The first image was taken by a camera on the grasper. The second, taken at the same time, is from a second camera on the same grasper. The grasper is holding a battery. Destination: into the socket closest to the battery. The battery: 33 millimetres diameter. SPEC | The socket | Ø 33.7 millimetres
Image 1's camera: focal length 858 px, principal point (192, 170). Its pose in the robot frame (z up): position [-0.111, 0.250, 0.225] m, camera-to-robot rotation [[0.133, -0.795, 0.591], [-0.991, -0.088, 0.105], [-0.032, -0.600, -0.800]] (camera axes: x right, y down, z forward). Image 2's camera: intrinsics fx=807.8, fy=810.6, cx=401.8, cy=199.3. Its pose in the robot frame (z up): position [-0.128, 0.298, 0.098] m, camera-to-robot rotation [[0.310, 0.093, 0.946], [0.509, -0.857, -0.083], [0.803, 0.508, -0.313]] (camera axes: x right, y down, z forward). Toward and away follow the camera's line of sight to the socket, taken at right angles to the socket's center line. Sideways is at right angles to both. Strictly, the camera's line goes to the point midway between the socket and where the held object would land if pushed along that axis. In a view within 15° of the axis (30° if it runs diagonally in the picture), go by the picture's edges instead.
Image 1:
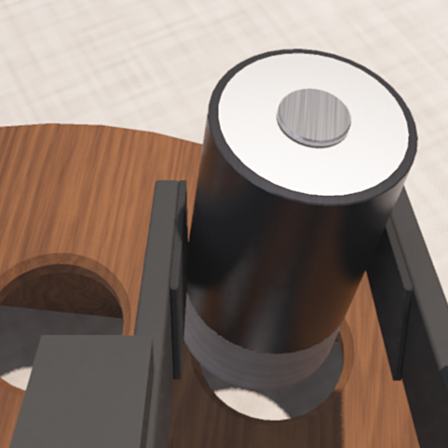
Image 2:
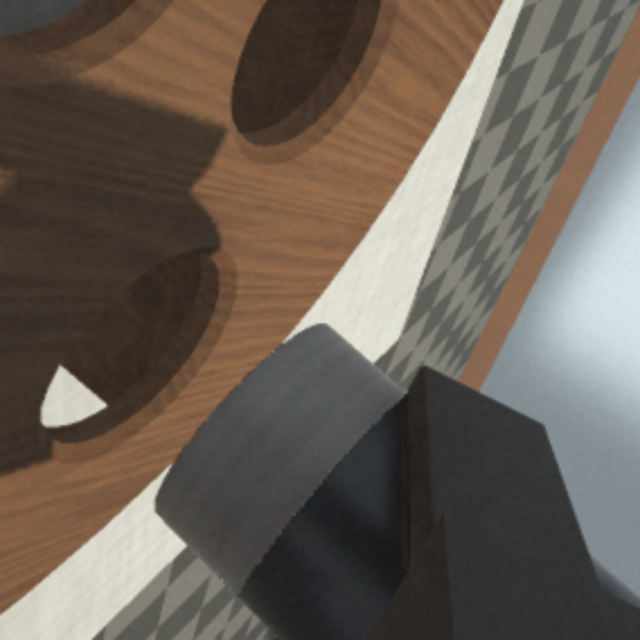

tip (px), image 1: (256, 317)
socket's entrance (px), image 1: (271, 345)
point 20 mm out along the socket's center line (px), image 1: (275, 303)
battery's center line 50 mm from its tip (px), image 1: (300, 164)
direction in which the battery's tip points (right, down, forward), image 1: [-0.09, 0.63, 0.77]
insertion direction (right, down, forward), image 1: [0.03, 0.60, 0.80]
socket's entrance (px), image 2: (148, 355)
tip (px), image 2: (246, 415)
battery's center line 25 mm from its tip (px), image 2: (383, 544)
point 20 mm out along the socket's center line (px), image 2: (248, 435)
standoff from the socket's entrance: 19.4 mm
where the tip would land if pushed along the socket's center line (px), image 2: (147, 335)
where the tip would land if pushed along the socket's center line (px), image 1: (254, 356)
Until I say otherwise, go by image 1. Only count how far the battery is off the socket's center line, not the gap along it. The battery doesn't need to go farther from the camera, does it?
Yes, it does.
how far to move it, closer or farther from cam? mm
farther, 3.3 mm
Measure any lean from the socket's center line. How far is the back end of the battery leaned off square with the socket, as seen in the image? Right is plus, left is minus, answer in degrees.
6°
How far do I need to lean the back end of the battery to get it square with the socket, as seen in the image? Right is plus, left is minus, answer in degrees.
-6°
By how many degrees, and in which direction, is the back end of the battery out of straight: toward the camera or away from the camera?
4°, away from the camera
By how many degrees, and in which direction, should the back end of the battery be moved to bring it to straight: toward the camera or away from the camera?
4°, toward the camera
